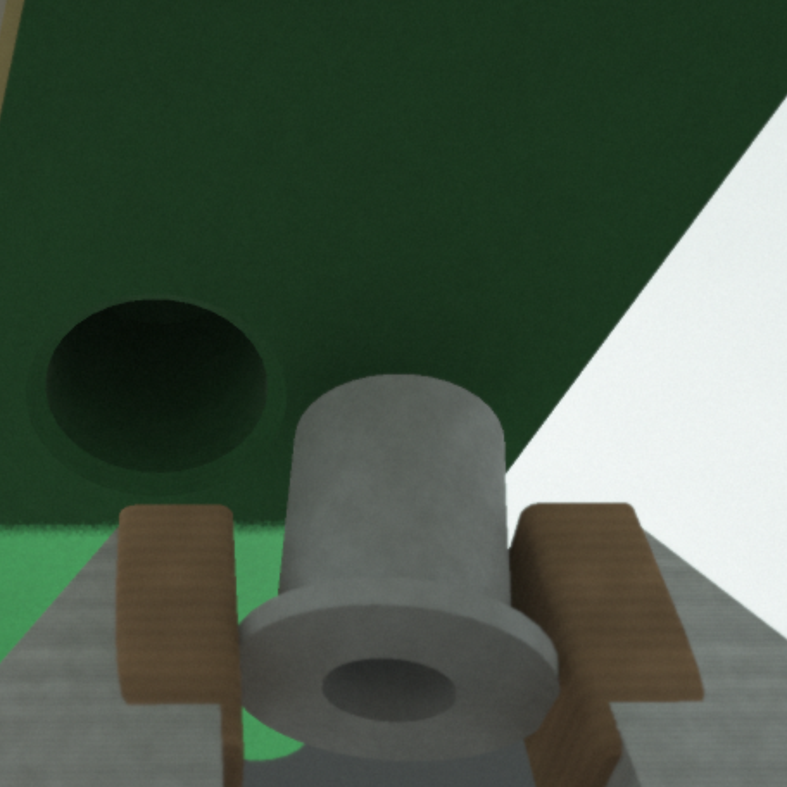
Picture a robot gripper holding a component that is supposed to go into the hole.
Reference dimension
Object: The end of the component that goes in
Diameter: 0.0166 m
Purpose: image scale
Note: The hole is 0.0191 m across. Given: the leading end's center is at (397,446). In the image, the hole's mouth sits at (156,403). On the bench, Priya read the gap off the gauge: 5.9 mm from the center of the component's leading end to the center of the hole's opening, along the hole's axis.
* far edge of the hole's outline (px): (171,483)
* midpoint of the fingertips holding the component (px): (367,560)
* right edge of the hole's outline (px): (268,392)
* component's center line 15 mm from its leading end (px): (391,602)
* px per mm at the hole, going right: 11.7
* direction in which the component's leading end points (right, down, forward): [0.14, -0.80, 0.58]
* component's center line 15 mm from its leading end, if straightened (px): (426,587)
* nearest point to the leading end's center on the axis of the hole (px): (155,450)
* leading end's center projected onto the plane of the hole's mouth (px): (387,399)
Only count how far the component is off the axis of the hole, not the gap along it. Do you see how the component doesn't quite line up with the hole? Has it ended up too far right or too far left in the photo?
It's ended up too far right.
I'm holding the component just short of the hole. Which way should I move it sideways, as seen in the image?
Left.
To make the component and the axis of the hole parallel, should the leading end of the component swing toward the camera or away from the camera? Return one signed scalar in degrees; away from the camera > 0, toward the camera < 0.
7
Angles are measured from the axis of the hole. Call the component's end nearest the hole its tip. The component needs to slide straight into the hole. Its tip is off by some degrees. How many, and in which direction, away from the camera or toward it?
7 degrees, toward the camera.
